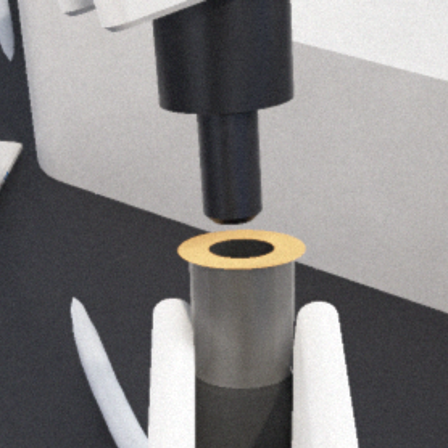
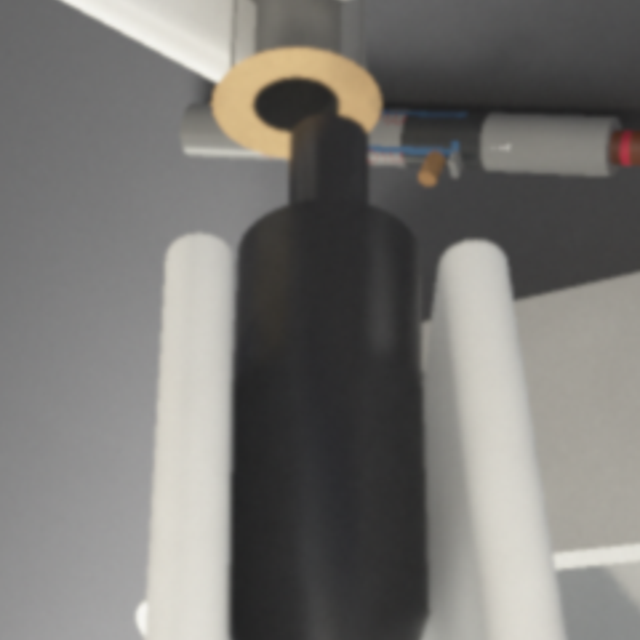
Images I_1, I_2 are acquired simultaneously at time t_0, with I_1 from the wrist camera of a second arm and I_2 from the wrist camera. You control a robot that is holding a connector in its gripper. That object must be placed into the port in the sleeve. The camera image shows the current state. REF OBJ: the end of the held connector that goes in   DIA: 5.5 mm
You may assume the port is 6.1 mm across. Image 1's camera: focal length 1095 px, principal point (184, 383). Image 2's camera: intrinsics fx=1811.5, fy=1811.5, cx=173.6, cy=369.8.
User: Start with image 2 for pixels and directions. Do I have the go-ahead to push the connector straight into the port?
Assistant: No. Tilt the connector's back end 3° away from the camera, pivoting on its leading end. Move the connector 2.3 mm left. Then guide it straight in.
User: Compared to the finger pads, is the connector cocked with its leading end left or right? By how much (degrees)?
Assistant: 1° right
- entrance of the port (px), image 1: (241, 248)
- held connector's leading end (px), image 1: (233, 218)
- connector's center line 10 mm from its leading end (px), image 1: (227, 110)
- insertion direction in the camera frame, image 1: [0.03, 0.91, 0.42]
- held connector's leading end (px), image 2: (329, 131)
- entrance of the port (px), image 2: (296, 105)
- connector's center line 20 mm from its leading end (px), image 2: (327, 370)
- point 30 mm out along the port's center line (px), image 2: (288, 484)
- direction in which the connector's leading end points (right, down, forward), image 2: [0.05, -0.82, 0.56]
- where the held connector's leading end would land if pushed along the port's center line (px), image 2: (329, 106)
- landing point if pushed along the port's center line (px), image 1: (233, 241)
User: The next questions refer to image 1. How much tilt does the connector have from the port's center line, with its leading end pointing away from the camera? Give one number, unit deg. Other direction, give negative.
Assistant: 1
